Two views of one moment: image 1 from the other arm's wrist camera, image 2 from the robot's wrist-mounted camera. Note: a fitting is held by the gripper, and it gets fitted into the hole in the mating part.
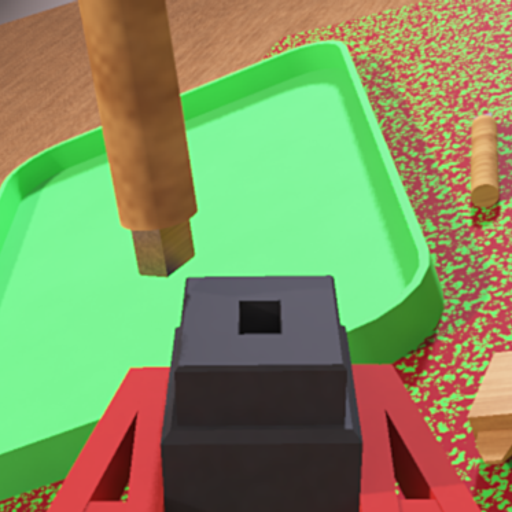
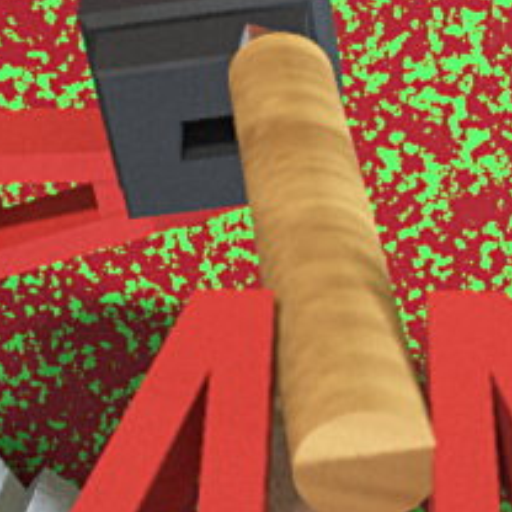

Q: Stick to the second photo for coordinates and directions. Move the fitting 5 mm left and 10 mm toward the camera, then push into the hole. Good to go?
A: Not yet. That move goes the wrong way. Swing the fitting's tail end 5 deg left and 7 deg away from the camera, pivoting on its leading end. Twist it 26 deg counterclockwise, as seen from its tail end. Shift the fitting 5 mm left and 10 mm away from the camera. Then guide it straight in.

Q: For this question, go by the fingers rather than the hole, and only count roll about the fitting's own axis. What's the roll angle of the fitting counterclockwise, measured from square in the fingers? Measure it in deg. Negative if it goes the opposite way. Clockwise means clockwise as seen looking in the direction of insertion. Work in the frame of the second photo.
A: -18
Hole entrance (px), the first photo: (260, 316)
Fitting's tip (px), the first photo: (167, 266)
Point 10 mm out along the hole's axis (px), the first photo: (259, 219)
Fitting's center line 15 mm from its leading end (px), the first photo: (141, 114)
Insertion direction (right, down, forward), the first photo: [0.02, 0.86, 0.51]
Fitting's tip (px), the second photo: (274, 49)
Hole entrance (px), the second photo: (214, 137)
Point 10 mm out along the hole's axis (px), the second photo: (212, 210)
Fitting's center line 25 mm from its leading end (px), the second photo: (309, 206)
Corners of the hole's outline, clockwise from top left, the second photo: (172, 122), (249, 112), (256, 152), (181, 162)
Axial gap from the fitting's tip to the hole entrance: 2 mm
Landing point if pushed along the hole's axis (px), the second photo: (274, 34)
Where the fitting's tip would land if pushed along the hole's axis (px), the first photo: (169, 286)

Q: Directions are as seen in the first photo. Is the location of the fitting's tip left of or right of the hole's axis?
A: Left

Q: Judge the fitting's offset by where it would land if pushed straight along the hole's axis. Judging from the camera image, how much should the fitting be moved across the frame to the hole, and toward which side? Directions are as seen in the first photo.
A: 9 mm toward the right
